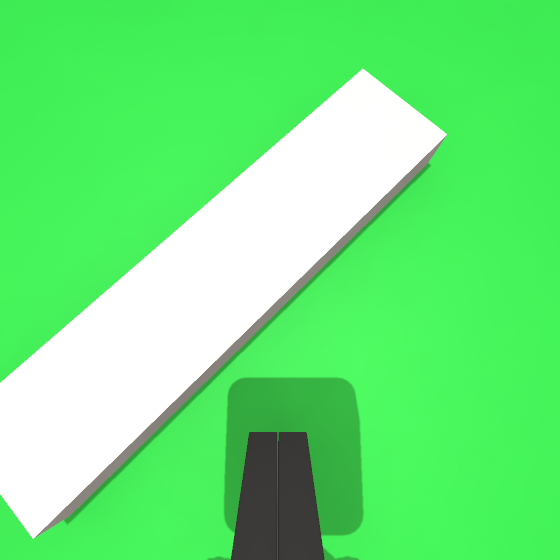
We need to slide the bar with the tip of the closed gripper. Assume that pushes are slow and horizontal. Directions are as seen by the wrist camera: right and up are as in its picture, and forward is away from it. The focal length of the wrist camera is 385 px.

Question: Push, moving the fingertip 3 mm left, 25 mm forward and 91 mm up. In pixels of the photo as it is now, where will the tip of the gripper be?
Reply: (270, 193)

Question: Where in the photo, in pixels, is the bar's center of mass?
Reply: (229, 272)

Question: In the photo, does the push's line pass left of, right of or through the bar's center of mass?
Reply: Right of it

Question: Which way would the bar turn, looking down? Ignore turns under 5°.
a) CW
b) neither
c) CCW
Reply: c

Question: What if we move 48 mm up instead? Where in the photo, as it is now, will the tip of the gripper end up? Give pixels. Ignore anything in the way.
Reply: (277, 307)
